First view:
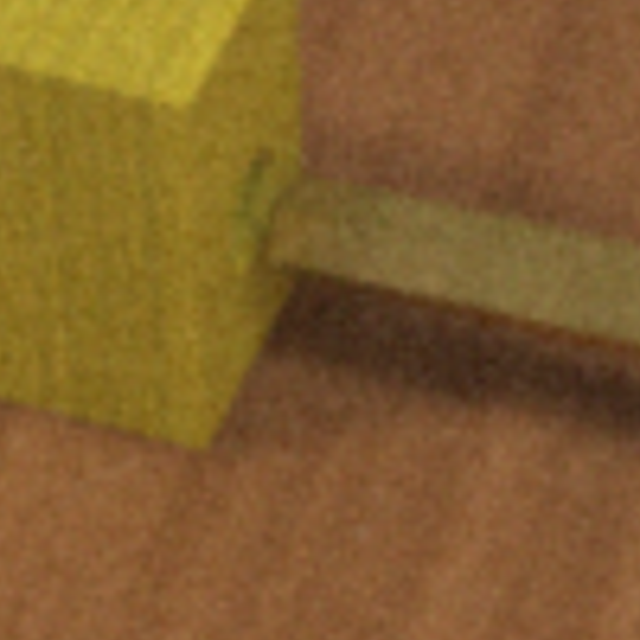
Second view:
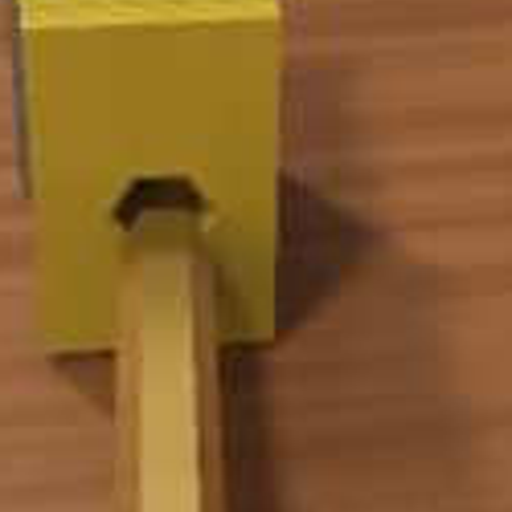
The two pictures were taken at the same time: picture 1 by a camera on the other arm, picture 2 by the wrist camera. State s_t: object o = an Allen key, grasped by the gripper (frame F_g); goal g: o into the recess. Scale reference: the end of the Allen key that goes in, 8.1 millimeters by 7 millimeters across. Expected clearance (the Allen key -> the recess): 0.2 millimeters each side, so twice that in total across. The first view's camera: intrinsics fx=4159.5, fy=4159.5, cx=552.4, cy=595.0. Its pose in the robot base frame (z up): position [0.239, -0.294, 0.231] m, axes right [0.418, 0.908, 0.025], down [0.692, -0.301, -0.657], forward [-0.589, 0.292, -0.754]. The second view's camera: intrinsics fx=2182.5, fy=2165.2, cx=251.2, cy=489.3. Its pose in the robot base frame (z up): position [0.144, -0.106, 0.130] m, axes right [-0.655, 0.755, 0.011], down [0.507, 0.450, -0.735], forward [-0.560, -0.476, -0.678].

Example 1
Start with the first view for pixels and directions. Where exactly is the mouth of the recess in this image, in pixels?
x=252, y=209
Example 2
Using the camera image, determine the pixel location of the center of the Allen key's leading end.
x=286, y=223
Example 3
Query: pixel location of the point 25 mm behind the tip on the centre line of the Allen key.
x=598, y=292
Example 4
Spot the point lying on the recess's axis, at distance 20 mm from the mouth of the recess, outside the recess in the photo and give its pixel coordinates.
x=508, y=272
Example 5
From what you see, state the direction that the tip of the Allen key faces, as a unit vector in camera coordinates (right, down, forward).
[-0.92, -0.23, 0.31]
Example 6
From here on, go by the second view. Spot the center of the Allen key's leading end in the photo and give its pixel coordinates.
x=164, y=241
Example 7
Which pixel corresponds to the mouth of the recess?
x=162, y=217
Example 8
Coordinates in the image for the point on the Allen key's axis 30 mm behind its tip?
x=168, y=435
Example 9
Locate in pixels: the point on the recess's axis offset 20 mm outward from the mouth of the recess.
x=181, y=358
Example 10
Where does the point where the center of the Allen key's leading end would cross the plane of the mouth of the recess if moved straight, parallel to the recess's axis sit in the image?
x=162, y=223
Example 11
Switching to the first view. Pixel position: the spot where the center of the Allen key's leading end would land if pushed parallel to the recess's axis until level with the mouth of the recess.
x=253, y=215
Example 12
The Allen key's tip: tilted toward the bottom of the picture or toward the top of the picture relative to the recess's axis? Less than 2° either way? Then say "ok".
ok
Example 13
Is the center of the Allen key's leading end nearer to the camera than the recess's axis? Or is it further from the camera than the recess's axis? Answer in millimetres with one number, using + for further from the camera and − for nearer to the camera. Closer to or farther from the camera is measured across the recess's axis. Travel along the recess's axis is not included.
+0.5
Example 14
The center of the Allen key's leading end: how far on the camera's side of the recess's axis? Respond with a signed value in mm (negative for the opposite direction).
-0.5
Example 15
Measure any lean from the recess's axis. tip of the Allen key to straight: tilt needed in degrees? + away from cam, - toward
-7°
